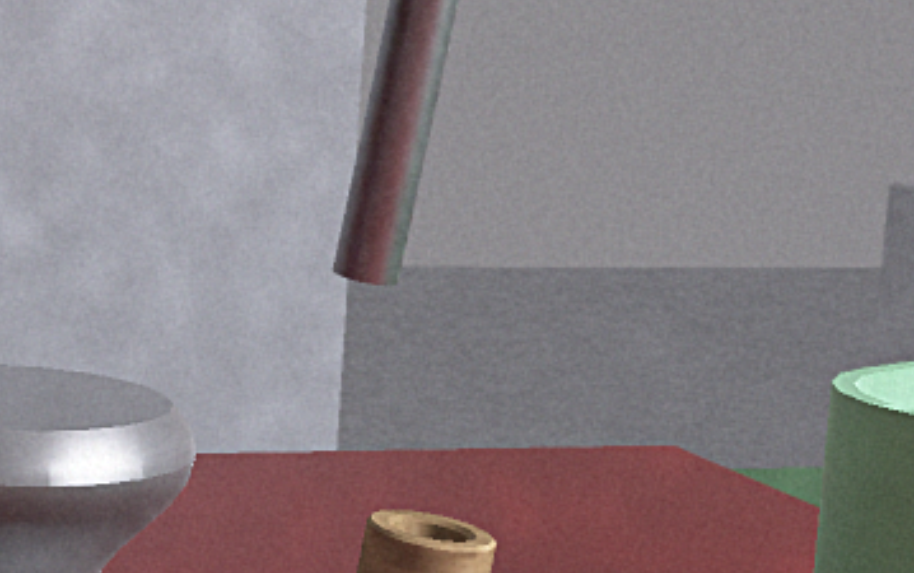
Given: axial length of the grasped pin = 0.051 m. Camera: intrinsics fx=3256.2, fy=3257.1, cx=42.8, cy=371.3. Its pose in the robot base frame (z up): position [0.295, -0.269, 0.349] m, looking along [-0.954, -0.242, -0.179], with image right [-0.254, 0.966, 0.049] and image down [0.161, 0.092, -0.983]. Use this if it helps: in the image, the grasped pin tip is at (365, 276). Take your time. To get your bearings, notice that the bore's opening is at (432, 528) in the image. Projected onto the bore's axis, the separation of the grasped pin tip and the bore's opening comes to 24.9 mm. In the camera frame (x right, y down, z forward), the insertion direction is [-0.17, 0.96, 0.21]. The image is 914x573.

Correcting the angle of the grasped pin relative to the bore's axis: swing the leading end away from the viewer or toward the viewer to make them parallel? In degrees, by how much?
Toward, 2°
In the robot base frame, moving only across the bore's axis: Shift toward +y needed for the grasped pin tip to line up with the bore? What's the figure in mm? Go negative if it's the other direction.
10
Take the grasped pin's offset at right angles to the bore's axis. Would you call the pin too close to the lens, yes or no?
Yes
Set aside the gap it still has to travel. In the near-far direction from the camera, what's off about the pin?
It's too near the camera.
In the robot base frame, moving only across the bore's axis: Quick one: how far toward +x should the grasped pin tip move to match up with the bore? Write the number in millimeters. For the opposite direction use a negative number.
-8
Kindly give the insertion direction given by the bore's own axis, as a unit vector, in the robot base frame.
[0.00, -0.12, -0.99]
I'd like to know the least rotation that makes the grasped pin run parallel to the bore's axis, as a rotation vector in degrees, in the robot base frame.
[1, -2, 0]
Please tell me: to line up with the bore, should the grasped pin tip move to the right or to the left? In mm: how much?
Right, 11 mm
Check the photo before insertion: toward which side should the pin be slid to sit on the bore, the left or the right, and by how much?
The right, 11 mm
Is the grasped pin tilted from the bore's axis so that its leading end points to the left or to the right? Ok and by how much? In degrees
Left, 1°
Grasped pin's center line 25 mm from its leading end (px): (419, 23)
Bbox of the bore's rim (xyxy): [392, 516, 471, 540]
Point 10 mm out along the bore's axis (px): (451, 432)
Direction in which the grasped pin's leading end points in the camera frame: [-0.18, 0.95, 0.25]
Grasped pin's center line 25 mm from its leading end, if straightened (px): (414, 21)
